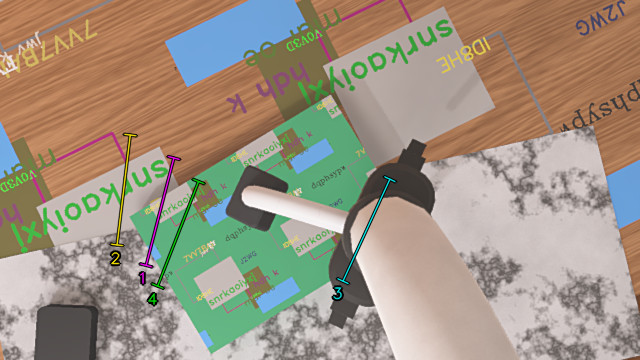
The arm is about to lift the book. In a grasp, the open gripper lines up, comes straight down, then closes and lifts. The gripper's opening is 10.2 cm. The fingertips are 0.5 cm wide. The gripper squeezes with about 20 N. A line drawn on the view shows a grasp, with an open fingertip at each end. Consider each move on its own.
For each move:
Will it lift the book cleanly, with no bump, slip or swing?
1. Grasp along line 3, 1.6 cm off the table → No
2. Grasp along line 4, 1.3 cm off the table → No
